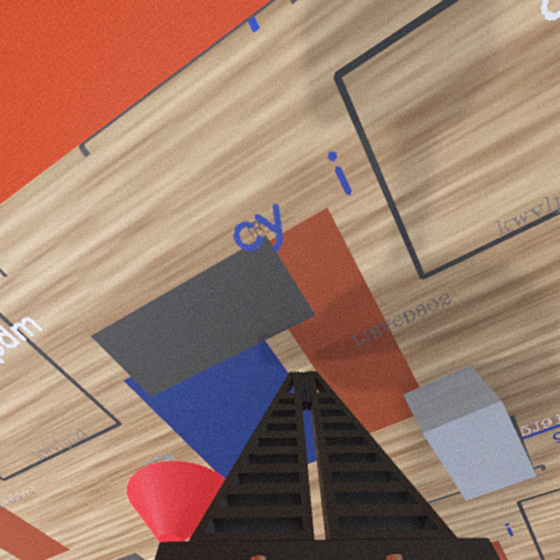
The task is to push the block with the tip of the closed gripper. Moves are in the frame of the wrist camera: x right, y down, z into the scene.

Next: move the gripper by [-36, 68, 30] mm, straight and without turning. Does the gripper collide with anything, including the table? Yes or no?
No
